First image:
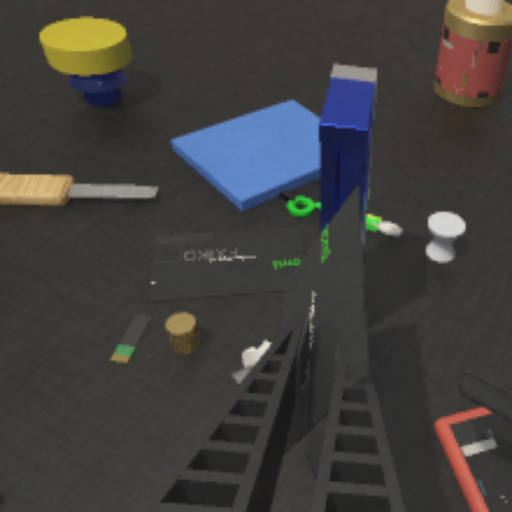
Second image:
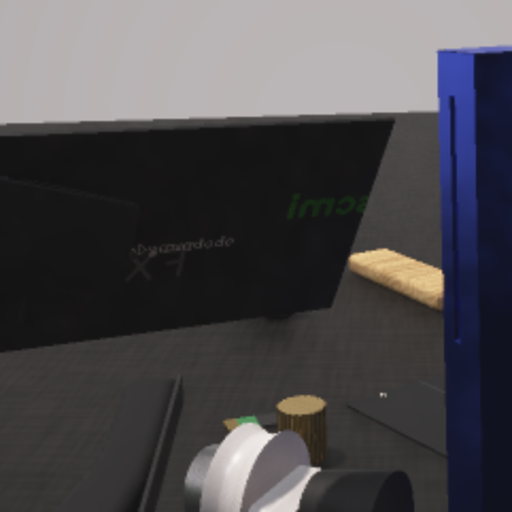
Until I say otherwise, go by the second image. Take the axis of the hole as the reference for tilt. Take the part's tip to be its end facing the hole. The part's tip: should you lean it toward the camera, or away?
toward

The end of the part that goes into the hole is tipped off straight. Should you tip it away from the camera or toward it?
toward

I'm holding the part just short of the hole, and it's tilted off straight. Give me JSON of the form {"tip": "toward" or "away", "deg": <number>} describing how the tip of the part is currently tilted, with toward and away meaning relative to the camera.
{"tip": "away", "deg": 7}

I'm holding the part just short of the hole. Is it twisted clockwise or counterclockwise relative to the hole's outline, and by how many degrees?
Clockwise, 31 degrees.

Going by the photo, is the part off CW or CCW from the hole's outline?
It's off 31° CW.

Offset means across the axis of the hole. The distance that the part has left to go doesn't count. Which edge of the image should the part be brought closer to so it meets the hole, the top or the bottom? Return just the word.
bottom

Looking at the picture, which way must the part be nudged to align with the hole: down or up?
Down

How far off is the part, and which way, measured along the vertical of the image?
3 mm toward the top

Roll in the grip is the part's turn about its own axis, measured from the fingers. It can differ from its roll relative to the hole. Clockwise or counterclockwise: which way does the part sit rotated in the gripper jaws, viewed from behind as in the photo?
Clockwise

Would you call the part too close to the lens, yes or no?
No
